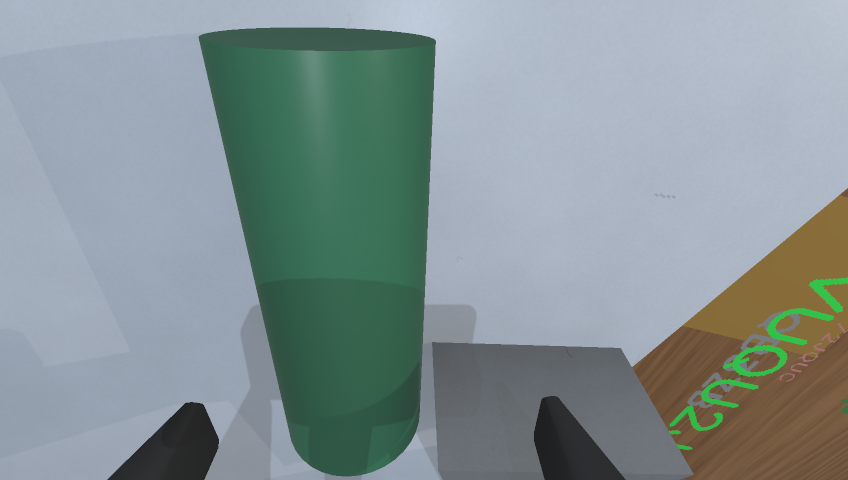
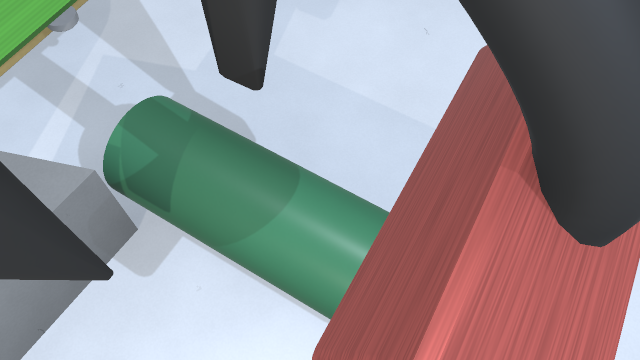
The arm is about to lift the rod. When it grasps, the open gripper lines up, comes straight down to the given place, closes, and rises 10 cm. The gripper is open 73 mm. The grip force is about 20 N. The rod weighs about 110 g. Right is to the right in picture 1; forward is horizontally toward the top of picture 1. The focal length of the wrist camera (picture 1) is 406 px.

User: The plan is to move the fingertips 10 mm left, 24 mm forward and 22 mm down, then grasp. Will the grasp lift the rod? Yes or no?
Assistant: Yes

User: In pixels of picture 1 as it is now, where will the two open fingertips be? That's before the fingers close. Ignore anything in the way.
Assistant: (182, 277) and (489, 274)

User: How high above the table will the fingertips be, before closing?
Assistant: 20 mm

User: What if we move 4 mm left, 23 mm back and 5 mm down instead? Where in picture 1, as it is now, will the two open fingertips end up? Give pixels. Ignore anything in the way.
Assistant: (229, 458) and (506, 453)
